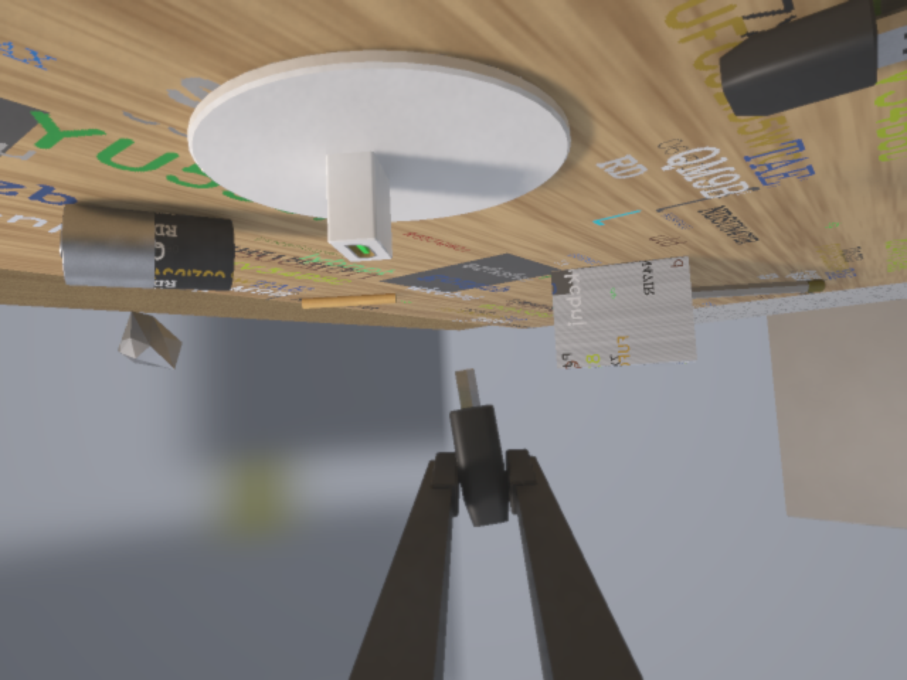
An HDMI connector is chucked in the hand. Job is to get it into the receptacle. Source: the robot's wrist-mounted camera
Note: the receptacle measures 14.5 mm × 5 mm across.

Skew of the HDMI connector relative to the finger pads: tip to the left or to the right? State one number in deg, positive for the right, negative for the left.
-7.3
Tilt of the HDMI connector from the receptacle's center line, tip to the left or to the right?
Left
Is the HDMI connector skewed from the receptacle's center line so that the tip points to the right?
No
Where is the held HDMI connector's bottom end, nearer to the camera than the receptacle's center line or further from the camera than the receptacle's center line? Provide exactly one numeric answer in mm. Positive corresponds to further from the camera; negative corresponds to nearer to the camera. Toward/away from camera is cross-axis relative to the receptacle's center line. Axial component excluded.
-18.3
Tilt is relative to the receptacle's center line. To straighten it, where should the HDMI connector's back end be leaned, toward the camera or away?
It should be leaned away from the camera.
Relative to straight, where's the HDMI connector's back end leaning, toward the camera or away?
It's leaning toward the camera.
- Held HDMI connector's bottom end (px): [465, 372]
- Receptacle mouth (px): [362, 251]
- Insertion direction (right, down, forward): [-0.05, -0.99, 0.09]
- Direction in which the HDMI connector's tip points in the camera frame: [-0.17, -0.97, 0.19]
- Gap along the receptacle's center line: 35.0 mm
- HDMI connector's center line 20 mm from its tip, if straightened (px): [469, 457]
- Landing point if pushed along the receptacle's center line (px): [458, 229]
